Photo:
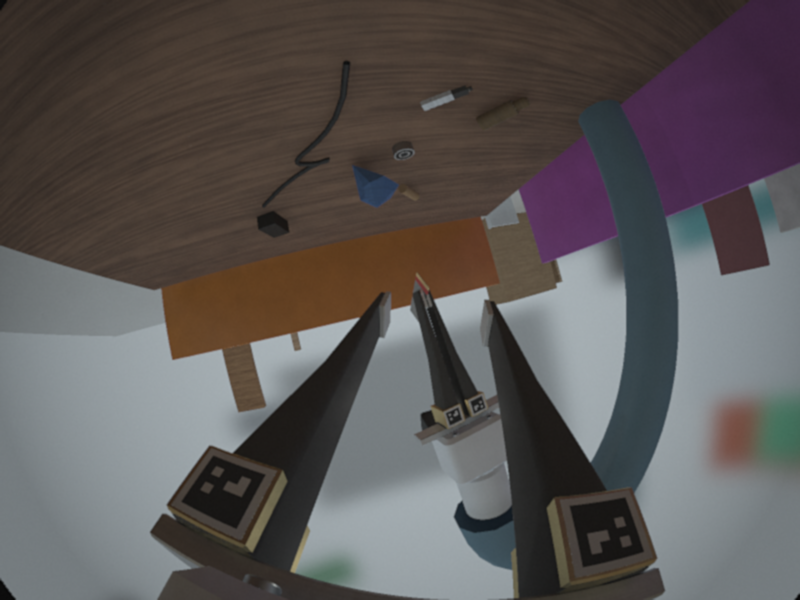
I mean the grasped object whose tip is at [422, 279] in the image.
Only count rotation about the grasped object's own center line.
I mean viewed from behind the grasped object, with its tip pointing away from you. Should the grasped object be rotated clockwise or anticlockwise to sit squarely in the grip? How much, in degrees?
anticlockwise, 6 deg
